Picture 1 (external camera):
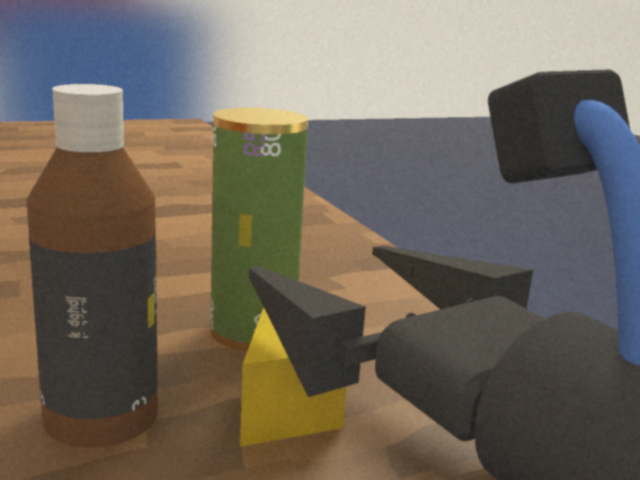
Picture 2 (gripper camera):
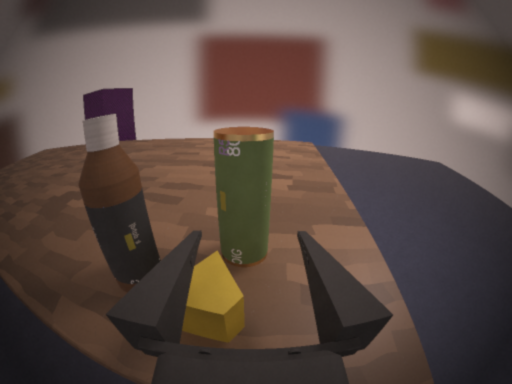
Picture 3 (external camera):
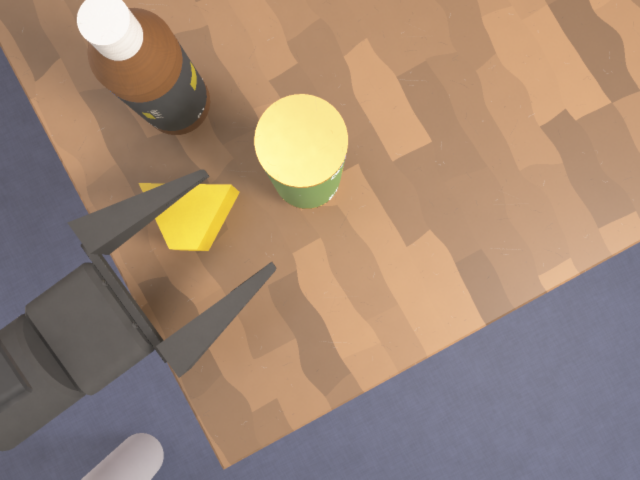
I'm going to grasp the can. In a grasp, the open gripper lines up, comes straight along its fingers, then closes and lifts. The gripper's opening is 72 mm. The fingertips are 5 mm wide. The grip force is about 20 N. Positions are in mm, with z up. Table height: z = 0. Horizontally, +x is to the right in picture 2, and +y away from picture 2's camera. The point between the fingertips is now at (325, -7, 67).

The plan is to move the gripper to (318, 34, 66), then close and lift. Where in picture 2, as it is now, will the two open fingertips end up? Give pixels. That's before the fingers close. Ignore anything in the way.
(203, 207) and (281, 208)

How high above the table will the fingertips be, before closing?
66 mm

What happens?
It slips out as the fingers close.

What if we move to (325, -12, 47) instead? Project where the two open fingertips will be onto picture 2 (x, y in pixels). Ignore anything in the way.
(203, 256) and (295, 257)

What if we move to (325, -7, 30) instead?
(207, 267) and (291, 267)

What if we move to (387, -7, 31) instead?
(280, 268) and (356, 262)

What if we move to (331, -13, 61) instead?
(208, 244) and (305, 244)

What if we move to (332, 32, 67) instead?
(218, 208) and (297, 208)

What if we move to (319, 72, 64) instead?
(213, 192) and (279, 192)

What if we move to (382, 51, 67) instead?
(273, 199) and (340, 200)
